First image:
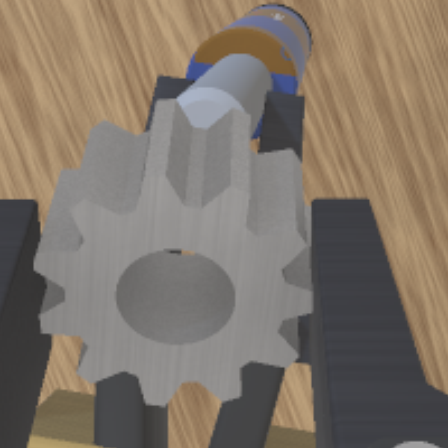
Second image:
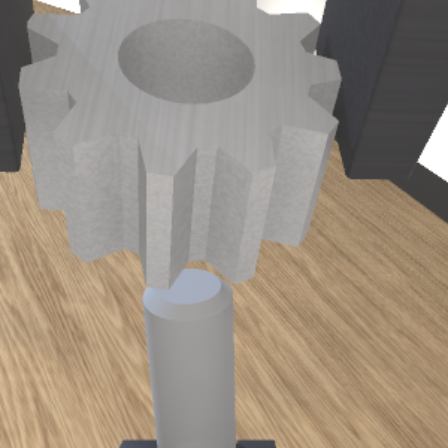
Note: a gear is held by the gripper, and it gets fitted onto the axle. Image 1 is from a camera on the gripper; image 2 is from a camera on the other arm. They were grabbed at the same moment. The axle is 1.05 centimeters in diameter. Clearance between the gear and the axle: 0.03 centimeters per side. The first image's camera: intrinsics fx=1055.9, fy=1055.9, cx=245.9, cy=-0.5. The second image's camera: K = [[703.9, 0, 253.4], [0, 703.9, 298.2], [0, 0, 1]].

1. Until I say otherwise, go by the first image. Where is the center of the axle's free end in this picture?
(204, 132)
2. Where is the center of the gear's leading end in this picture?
(184, 211)
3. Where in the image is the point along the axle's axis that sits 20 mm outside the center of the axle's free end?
(179, 166)
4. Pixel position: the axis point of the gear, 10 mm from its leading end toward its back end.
(178, 273)
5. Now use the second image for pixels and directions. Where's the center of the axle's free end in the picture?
(187, 285)
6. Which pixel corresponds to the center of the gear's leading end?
(180, 178)
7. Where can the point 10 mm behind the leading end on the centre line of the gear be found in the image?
(185, 94)
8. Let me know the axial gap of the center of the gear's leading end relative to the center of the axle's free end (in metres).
0.0156
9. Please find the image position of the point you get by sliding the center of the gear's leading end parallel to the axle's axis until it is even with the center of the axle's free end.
(188, 312)
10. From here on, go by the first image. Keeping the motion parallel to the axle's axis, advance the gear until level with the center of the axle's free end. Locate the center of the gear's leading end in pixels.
(203, 179)
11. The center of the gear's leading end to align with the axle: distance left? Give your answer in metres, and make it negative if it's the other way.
-0.0001
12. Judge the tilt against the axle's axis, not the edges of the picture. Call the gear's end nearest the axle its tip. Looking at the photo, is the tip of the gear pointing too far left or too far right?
It's pointing too far left.
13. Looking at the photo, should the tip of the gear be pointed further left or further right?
It should be pointed further right.
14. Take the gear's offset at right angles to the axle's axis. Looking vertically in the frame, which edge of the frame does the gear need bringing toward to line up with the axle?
The top edge
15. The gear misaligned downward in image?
Yes
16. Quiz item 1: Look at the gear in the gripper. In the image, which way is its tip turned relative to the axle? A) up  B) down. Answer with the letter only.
A
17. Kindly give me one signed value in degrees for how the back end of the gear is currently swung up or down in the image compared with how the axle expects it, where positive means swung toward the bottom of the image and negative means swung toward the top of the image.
+22.1°
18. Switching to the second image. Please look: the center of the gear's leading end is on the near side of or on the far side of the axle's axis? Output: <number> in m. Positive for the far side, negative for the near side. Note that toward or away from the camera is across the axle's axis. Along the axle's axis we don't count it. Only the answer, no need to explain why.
-0.0056
